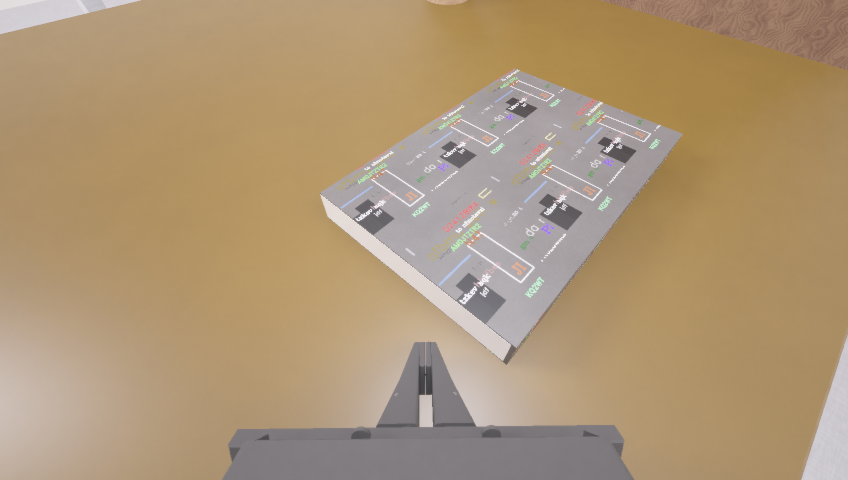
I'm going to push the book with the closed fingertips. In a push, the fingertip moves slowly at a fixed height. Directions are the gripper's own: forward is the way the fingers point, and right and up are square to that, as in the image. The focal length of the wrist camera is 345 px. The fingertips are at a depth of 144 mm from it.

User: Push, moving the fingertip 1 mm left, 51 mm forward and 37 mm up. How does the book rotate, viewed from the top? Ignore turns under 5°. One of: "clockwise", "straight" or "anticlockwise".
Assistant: clockwise

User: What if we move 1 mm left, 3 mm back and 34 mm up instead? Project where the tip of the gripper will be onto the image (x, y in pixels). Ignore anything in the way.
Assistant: (420, 282)
